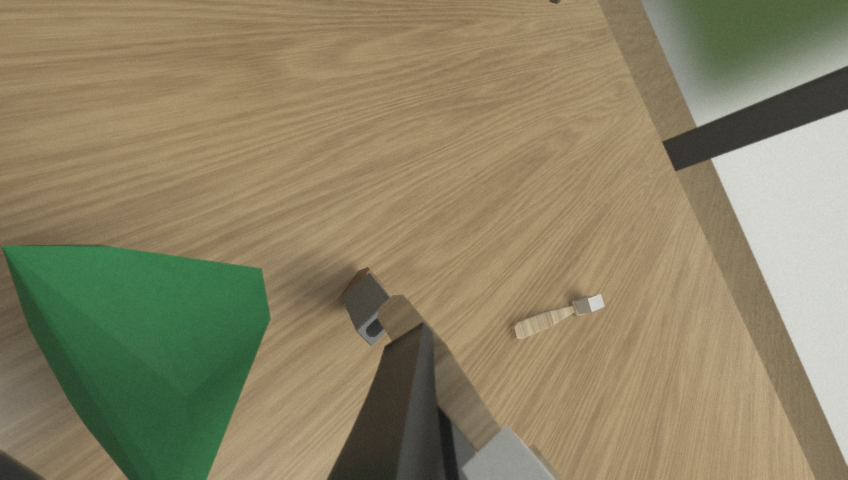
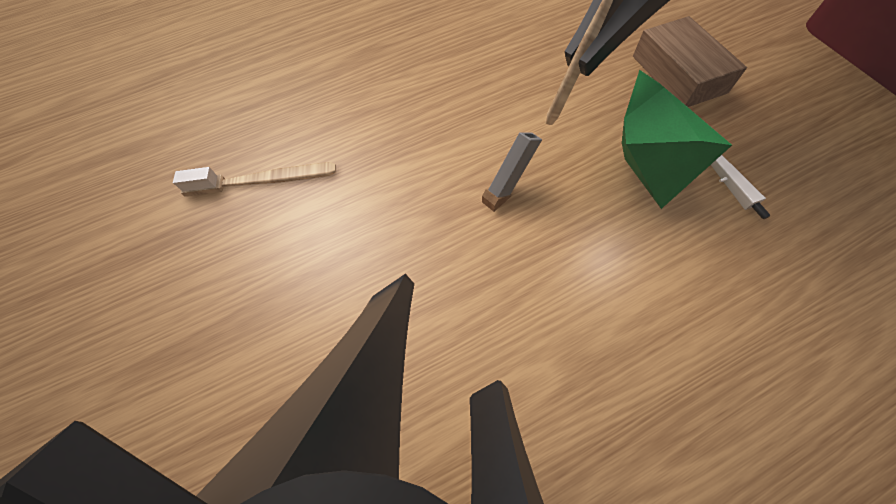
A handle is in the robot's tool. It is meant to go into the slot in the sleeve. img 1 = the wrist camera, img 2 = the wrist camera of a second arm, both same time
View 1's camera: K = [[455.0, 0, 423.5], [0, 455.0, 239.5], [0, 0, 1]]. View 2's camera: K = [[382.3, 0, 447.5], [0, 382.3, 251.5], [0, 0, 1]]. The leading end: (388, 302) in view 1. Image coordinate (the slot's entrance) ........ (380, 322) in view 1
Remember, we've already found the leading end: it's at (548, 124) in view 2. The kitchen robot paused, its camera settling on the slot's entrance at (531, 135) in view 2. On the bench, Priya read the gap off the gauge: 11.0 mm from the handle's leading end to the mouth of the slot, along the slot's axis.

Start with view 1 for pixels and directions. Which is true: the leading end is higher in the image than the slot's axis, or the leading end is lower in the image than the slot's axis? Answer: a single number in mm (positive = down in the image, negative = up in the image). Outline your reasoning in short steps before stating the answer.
Leading end at (388, 302), slot at (380, 322)
Gap along the axis ≈ 11.0 mm
Pushed straight in, it lands at (380, 293)
Its miss has a component of 29.8 px up in the image
Scale that way ≈ 2.9 px/mm
Offset = 29.8 / 2.9 = 10.3 mm
Final answer: -10.3

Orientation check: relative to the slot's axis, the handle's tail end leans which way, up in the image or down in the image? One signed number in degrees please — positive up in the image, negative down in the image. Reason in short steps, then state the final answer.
Leading end at (388, 302)
50 mm back along its center line: (454, 392)
If it were straight, that would be at (443, 375)
The difference has a component of 19.6 px down in the image
At about 4.55 px/mm, that's 19.6 / 4.55 = 4.3 mm
Its tail end leans asin(4.3 / 50) = 5° that way, so its leading end points up in the image
Final answer: -5

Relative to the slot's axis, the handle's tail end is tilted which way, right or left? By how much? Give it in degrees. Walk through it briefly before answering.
Leading end at (388, 302)
50 mm back along its center line: (454, 392)
If it were straight, that would be at (443, 375)
The difference has a component of 11.9 px right
At about 4.65 px/mm, that's 11.9 / 4.65 = 2.6 mm
Its tail end leans asin(2.6 / 50) = 3° that way, so its leading end points left
Final answer: right, 3°
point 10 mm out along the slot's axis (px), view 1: (387, 333)
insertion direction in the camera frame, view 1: [-0.30, -0.16, 0.94]
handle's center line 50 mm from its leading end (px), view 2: (600, 15)
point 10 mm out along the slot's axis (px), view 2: (540, 118)
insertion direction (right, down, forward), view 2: [-0.40, 0.74, 0.54]
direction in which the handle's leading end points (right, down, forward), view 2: [-0.33, 0.81, 0.49]
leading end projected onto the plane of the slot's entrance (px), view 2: (537, 143)
